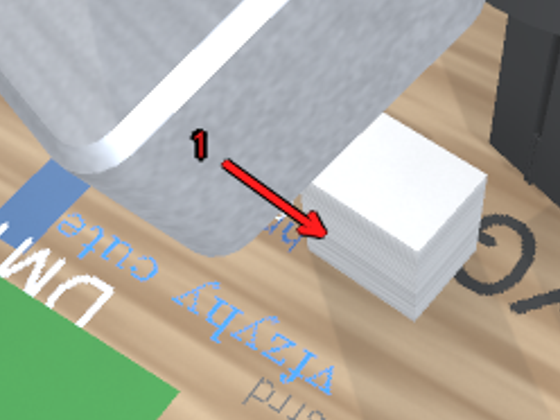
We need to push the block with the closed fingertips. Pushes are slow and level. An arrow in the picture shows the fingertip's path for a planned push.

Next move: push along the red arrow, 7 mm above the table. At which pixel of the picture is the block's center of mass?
(392, 214)

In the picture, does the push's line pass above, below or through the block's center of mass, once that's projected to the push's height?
Below it

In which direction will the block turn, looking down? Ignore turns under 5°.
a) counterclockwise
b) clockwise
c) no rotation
a
